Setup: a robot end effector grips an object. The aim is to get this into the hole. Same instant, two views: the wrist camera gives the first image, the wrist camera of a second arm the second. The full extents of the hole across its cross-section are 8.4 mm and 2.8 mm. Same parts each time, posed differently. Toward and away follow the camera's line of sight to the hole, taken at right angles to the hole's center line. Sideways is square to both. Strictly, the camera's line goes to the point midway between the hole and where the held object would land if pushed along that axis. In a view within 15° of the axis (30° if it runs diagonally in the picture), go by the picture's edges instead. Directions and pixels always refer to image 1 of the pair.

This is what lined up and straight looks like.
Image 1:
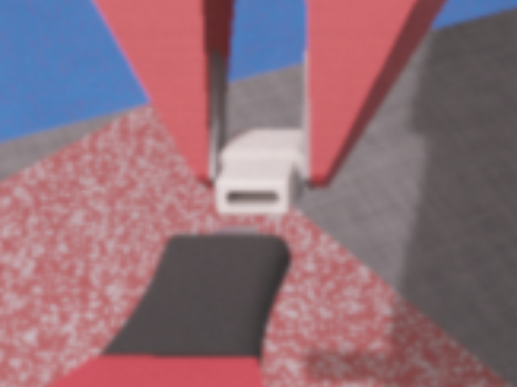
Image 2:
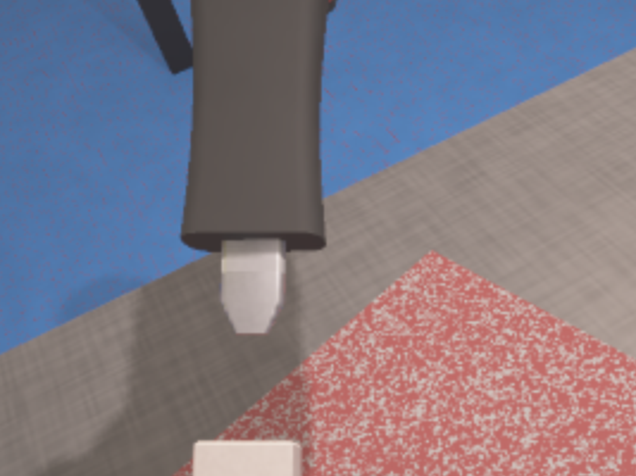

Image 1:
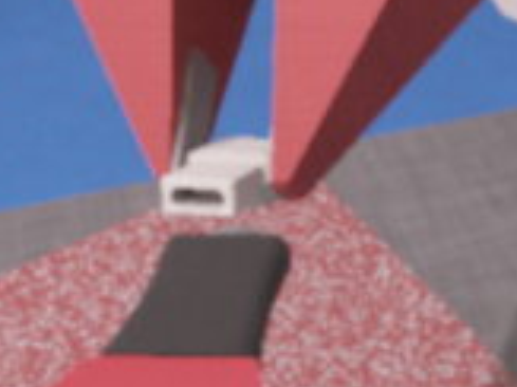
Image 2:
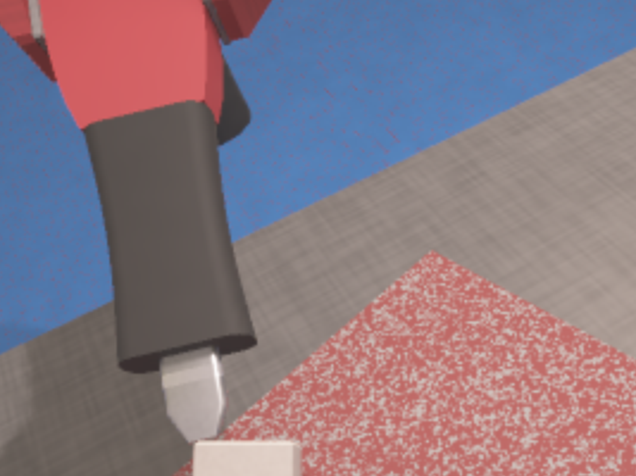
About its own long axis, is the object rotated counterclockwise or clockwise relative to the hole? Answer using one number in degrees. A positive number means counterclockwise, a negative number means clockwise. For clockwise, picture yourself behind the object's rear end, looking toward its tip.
-1

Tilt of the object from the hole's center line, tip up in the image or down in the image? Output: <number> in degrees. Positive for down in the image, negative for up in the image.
-11

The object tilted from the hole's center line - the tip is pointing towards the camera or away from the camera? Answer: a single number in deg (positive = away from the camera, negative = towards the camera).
8
